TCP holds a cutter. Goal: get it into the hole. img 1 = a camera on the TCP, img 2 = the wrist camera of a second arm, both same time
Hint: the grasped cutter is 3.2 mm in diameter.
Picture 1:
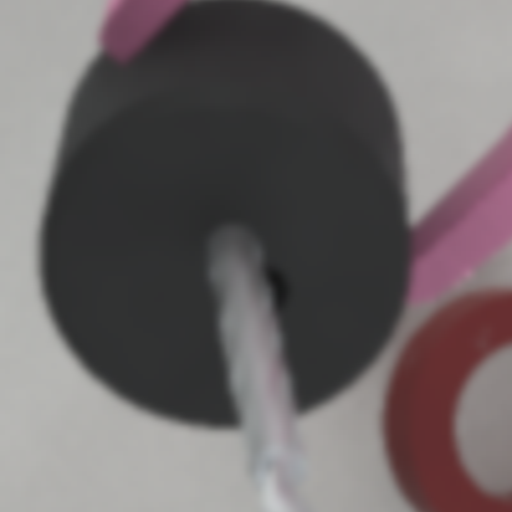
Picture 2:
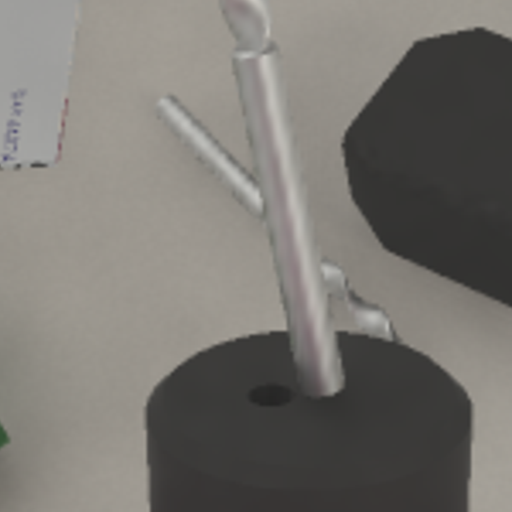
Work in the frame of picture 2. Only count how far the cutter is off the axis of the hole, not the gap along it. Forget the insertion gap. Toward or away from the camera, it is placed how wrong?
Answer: Too much toward the camera
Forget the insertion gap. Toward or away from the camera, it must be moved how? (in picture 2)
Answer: Away from the camera
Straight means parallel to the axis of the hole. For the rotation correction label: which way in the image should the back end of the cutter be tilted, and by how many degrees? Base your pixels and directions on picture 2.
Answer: Right, 10.5°
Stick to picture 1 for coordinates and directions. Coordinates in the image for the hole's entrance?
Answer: (261, 290)
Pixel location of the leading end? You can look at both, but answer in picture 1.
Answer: (231, 244)
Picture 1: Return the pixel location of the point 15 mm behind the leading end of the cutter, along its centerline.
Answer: (258, 375)
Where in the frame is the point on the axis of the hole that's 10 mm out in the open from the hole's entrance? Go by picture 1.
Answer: (258, 357)
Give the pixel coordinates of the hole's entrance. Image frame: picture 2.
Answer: (271, 395)
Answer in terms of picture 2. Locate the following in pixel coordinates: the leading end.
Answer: (323, 390)
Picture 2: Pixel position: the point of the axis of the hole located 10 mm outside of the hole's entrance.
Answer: (269, 265)
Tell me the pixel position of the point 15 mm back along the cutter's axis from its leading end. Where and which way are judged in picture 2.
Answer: (283, 190)
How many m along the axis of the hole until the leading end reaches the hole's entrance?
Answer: 0.0011 m
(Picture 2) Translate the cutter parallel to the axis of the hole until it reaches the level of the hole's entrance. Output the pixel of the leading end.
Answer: (323, 404)
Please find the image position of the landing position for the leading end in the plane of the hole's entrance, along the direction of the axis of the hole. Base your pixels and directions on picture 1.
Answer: (231, 237)
